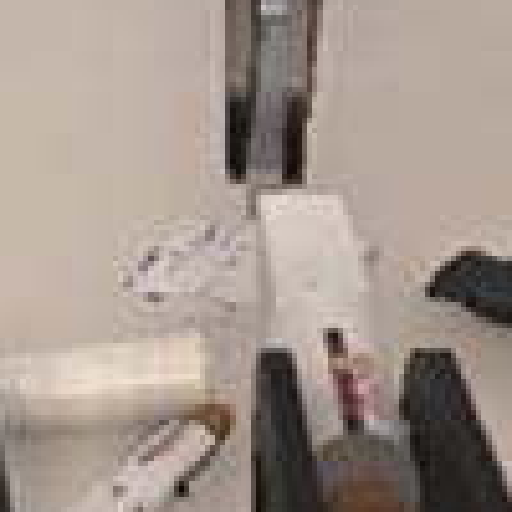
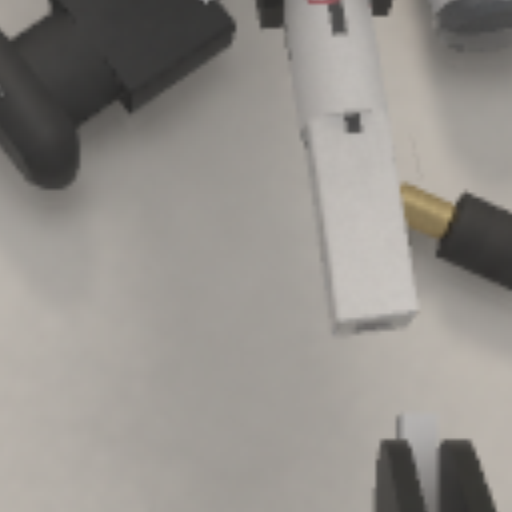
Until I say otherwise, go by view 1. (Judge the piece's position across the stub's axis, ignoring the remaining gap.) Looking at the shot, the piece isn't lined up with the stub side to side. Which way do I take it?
Left

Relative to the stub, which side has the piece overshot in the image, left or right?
Right

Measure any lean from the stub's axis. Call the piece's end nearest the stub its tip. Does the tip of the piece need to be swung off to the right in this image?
Yes.

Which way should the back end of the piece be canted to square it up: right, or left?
It should be canted left.

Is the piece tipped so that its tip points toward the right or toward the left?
Its tip points toward the left.

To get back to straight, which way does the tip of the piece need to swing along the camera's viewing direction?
Toward the camera
